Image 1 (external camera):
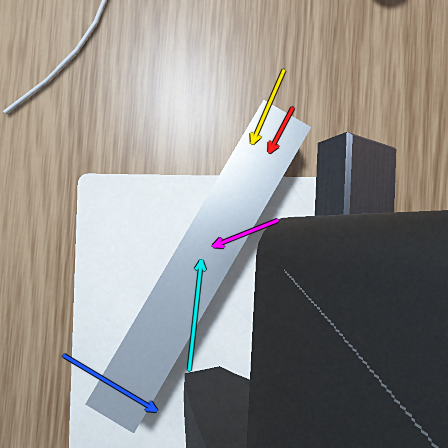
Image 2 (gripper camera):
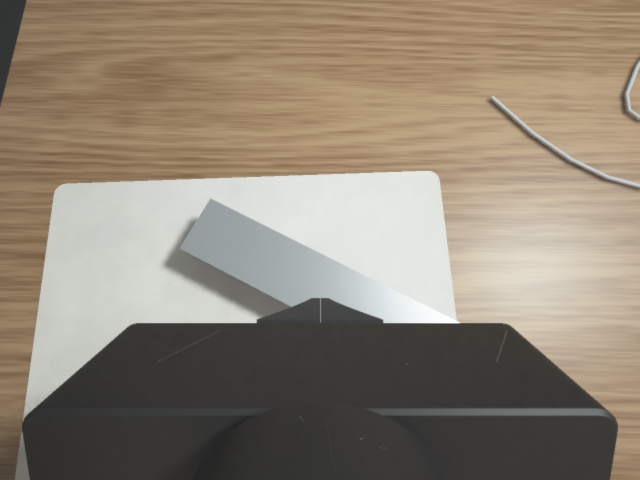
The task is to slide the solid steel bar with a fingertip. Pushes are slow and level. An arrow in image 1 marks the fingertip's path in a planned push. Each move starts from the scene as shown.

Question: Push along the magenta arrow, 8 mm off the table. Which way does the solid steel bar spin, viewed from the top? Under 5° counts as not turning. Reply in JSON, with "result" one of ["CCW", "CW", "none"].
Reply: {"result": "CCW"}

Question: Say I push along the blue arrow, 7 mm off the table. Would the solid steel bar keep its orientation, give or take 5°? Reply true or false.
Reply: false
